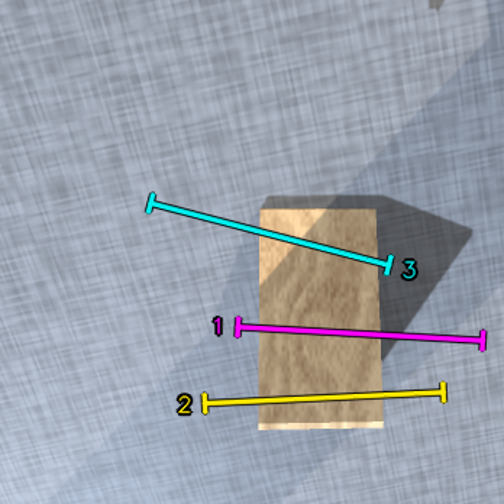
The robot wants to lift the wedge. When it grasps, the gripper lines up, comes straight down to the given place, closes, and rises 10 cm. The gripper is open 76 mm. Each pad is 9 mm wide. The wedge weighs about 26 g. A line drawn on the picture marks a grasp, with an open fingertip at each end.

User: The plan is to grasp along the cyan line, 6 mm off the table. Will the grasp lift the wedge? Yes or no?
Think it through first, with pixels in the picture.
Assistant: Open fingertips: (150, 203) and (388, 265)
Way in: clear.
The fingers overlap it by 9 mm from their tips.
They meet a corner or a slope.
That's too steep for friction to hold.
Answer: No
